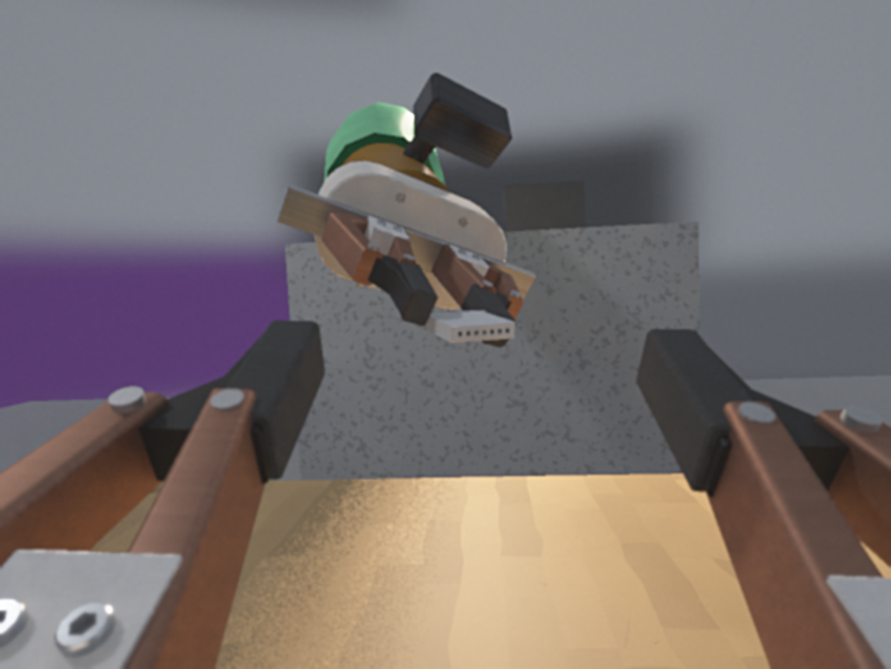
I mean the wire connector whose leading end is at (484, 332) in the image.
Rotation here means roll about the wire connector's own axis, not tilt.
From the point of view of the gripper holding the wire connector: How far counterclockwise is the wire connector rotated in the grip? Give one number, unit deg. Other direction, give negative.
-18
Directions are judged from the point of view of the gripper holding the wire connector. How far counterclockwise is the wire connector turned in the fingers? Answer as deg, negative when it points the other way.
-18
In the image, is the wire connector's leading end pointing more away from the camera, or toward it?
Toward
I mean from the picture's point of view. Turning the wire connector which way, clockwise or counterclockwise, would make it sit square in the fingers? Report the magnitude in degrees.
Clockwise, 18°
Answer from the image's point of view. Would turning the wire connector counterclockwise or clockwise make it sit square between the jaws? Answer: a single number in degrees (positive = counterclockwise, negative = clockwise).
-18
